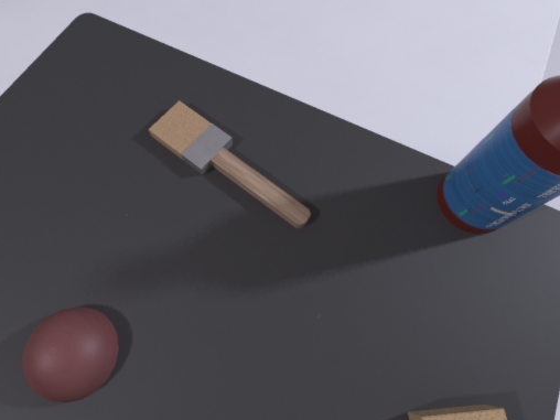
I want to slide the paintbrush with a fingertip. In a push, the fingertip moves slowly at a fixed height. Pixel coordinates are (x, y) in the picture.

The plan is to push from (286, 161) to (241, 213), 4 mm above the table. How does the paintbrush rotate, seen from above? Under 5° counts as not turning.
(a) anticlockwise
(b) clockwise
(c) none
b
